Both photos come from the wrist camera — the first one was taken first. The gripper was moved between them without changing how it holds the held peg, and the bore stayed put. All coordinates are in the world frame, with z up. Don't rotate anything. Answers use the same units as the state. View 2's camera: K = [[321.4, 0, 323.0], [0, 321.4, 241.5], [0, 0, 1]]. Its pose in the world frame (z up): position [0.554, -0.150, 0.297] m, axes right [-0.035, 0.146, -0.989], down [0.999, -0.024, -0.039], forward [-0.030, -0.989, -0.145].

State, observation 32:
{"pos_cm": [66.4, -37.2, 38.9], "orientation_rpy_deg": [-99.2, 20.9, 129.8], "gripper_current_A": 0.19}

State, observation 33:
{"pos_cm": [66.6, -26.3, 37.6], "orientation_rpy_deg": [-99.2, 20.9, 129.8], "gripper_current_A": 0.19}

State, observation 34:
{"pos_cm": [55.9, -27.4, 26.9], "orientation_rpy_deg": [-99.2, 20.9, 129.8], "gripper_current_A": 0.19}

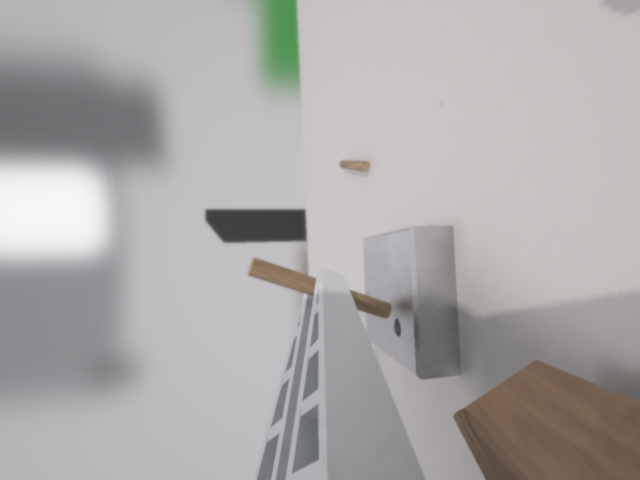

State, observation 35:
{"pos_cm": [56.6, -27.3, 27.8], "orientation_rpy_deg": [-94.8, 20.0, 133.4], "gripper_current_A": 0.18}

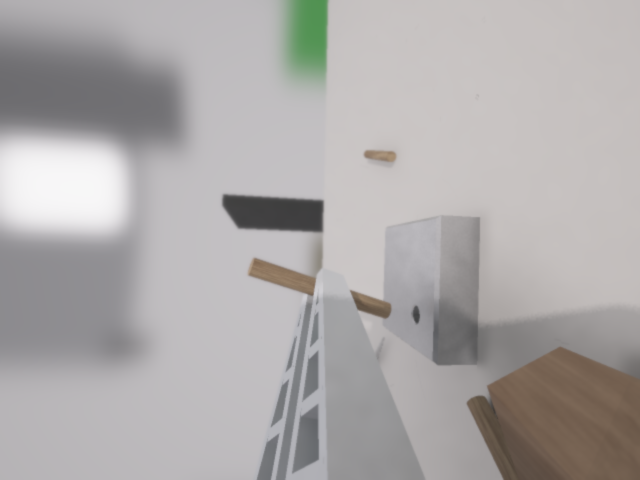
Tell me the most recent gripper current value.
0.18 A
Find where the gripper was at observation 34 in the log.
[55.9, -27.4, 26.9]
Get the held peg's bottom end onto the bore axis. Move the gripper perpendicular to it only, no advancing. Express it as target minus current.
[0.1, 0.3, 0.0]
